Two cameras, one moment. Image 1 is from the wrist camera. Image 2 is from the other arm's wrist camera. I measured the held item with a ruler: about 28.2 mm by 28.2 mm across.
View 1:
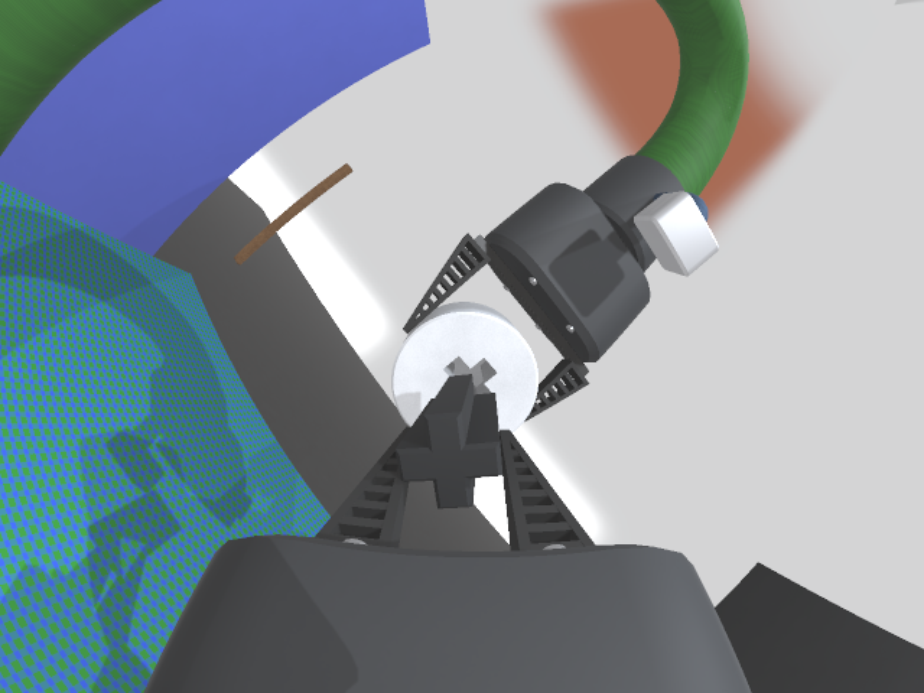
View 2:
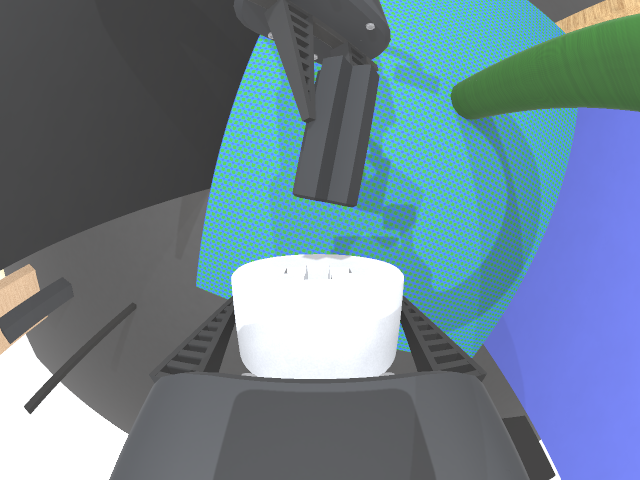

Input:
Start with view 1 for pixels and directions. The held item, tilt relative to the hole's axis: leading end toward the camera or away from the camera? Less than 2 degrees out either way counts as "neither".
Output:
away
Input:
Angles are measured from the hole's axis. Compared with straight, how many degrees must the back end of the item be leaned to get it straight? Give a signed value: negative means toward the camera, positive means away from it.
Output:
+10°
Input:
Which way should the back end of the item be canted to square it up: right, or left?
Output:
It should be canted right.
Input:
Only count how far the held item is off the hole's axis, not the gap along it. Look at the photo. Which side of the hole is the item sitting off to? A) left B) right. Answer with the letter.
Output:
A
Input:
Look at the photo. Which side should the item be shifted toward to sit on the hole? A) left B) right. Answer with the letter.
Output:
B
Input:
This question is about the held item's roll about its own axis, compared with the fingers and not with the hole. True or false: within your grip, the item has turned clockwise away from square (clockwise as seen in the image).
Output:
False
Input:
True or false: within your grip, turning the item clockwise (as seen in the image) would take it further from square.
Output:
False
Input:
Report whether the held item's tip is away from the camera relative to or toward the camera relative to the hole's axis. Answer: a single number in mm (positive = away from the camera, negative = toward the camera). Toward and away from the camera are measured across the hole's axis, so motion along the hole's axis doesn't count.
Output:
-1
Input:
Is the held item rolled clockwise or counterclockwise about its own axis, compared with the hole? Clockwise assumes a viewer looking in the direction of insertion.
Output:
clockwise
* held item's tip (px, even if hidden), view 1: x=464, y=406
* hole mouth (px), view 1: x=469, y=382
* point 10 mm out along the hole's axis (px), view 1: x=469, y=389
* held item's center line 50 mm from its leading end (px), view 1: x=453, y=445
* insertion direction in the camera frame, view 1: [-0.01, -0.25, 0.97]
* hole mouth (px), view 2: x=318, y=270
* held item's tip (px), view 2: x=323, y=201
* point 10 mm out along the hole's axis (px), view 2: x=317, y=248
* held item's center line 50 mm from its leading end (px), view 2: x=343, y=97
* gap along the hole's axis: 30 mm
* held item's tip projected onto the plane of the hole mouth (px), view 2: x=323, y=269
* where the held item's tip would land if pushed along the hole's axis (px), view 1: x=463, y=382
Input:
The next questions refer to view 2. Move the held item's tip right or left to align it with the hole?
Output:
left
